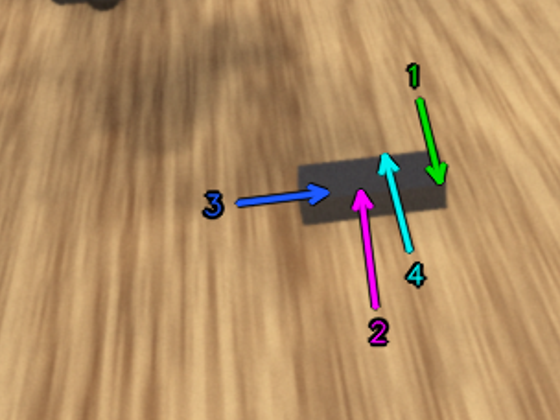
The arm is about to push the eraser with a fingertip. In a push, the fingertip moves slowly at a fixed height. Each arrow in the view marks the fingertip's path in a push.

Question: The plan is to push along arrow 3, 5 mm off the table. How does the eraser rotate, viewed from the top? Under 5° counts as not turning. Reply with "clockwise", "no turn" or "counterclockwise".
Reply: no turn
